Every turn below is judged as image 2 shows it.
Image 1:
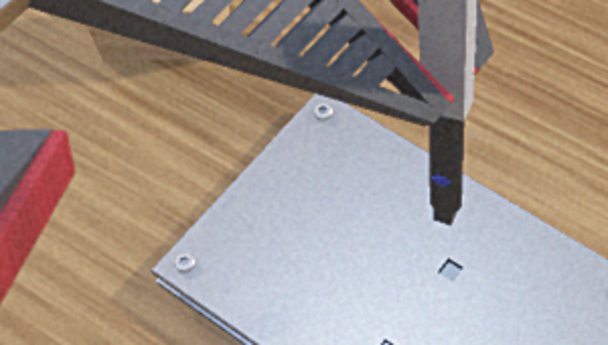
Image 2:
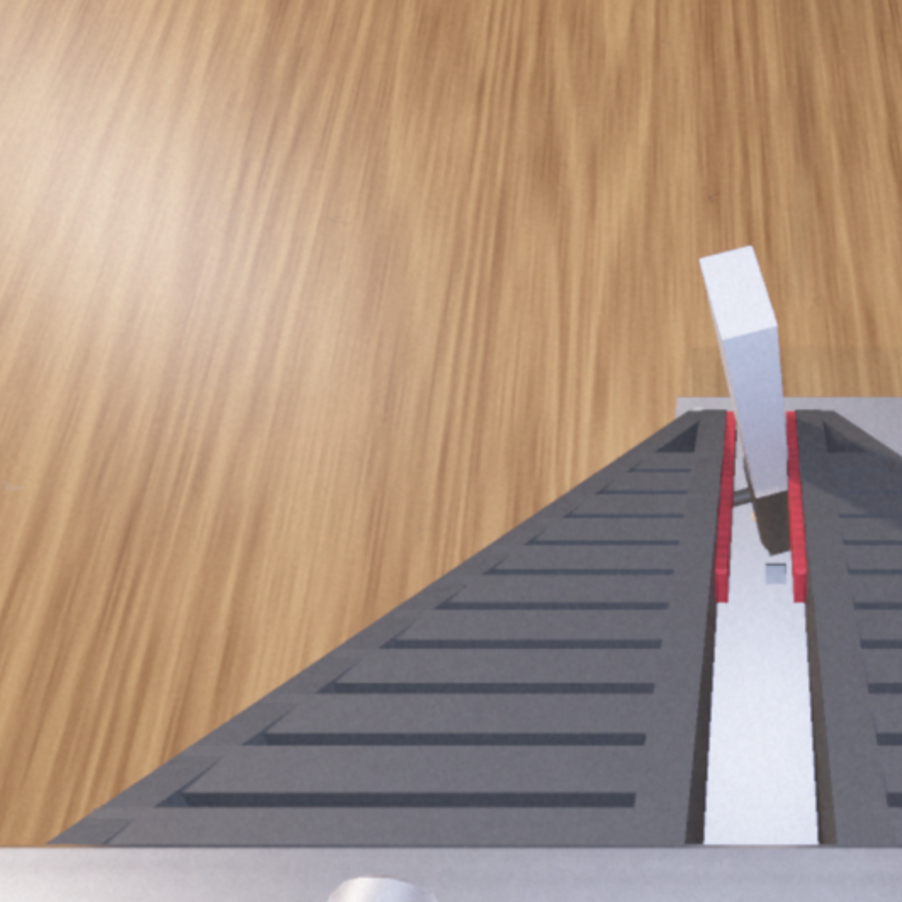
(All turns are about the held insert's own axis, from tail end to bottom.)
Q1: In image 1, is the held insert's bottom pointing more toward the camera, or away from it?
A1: away
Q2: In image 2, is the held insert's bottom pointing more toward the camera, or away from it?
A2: away
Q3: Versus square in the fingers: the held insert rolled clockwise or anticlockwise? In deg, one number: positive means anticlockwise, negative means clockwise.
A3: +15
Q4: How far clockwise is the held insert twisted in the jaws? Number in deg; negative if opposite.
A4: -15
